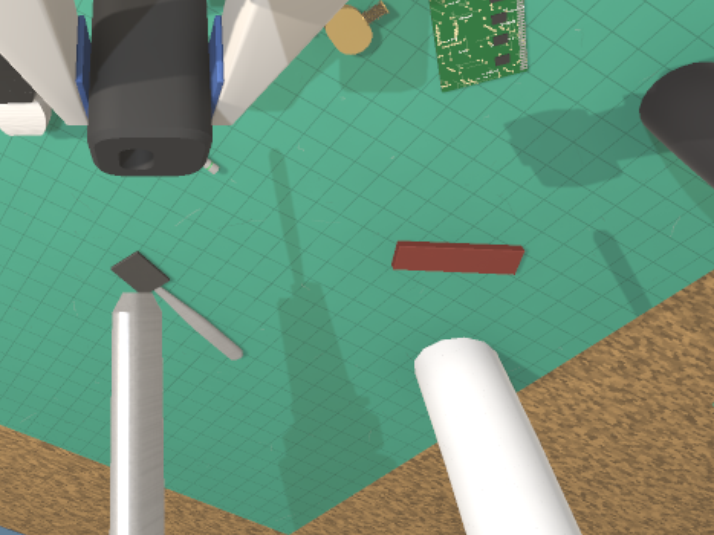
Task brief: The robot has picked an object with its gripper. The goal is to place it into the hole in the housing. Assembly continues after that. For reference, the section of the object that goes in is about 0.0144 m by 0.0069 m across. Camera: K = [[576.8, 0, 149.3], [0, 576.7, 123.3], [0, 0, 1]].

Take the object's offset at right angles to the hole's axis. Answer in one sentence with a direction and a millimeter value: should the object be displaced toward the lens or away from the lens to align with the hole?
It should be displaced 5 mm toward the lens.
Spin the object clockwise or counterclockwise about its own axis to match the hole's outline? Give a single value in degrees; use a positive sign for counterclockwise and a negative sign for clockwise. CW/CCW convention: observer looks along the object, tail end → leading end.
-30
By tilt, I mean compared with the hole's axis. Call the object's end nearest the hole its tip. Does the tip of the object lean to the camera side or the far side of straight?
It leans to the camera side, by 4°.
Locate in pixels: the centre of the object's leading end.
[137, 292]
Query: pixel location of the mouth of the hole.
[136, 160]
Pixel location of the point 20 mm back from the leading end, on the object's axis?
[137, 392]
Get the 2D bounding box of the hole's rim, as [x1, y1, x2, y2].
[118, 149, 153, 169]
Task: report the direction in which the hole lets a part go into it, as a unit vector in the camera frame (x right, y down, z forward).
[0.00, -0.93, 0.37]
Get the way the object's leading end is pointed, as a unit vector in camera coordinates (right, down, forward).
[-0.01, -0.96, 0.29]
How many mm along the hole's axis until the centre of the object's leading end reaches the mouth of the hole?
29 mm
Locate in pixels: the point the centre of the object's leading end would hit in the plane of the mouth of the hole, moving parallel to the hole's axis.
[138, 166]
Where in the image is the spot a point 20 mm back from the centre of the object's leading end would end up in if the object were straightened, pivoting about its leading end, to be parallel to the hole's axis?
[136, 393]
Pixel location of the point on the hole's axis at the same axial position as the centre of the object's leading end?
[135, 290]
